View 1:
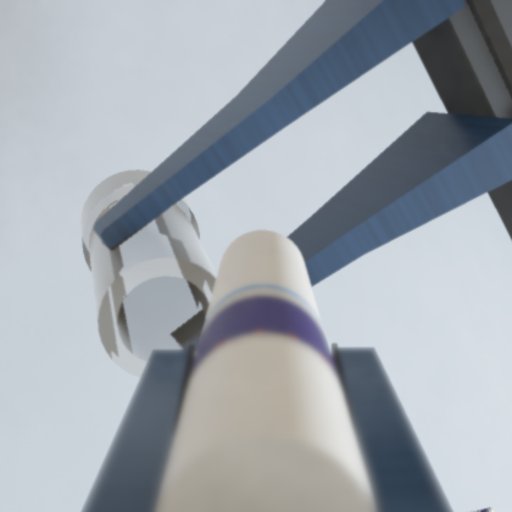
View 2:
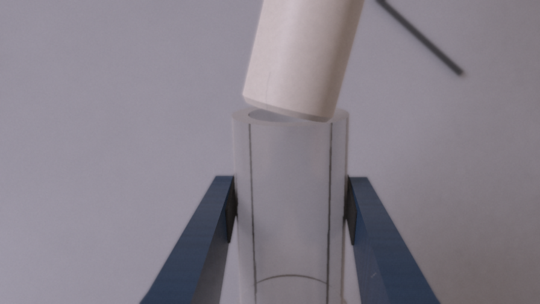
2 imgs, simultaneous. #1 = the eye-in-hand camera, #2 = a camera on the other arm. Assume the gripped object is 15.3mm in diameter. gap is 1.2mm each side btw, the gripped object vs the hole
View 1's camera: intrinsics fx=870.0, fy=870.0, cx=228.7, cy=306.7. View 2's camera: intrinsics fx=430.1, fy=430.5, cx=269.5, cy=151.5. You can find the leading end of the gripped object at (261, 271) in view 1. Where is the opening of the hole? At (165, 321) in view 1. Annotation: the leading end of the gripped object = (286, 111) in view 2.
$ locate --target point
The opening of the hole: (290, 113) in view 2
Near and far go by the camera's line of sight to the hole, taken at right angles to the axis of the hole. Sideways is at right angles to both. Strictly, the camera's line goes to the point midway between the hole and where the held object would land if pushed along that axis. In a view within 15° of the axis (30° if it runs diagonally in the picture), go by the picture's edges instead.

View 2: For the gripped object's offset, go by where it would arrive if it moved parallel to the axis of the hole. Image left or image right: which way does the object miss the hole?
Image left
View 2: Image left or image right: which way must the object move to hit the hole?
Image right
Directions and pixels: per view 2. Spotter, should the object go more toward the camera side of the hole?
No
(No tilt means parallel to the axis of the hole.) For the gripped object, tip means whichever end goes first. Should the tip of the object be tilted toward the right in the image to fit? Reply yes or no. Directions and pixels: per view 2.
yes
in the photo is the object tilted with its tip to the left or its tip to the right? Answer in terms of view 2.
left
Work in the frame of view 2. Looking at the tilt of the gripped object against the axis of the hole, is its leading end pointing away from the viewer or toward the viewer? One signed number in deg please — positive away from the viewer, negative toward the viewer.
-5
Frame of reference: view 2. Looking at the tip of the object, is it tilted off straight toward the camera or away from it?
Toward
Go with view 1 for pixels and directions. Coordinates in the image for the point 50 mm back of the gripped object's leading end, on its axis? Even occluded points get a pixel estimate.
(262, 344)
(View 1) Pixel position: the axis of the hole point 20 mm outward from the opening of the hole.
(179, 367)
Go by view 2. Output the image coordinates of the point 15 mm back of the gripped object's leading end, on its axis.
(309, 18)
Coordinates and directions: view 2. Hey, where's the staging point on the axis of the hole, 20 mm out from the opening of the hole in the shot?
(289, 14)
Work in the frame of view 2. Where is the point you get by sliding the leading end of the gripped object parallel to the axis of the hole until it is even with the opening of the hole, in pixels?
(286, 136)
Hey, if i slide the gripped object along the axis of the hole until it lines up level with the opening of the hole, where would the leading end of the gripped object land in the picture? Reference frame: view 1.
(256, 263)
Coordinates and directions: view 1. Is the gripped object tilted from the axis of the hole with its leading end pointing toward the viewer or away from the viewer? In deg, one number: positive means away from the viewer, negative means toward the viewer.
+13
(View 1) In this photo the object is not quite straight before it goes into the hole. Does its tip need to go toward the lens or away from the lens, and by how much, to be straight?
Toward the lens, 13°
